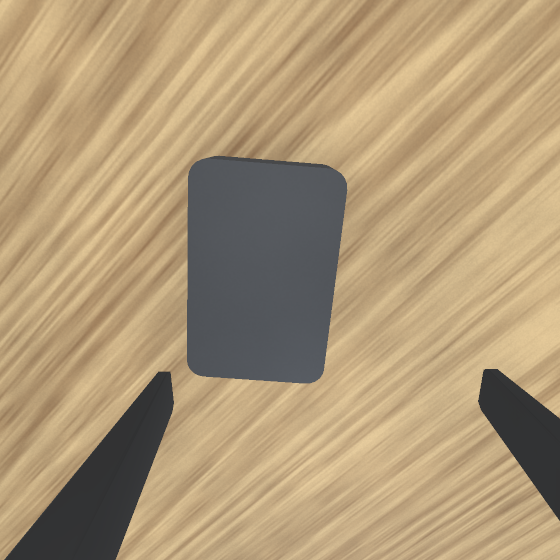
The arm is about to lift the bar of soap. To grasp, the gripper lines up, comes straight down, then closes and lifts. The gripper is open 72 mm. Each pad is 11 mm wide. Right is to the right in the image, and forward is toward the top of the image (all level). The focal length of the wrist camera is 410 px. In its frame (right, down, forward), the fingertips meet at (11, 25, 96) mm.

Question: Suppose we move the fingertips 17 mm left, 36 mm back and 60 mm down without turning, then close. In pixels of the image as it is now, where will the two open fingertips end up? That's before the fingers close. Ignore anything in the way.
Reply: (174, 378) and (354, 377)

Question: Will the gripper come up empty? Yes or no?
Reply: Yes
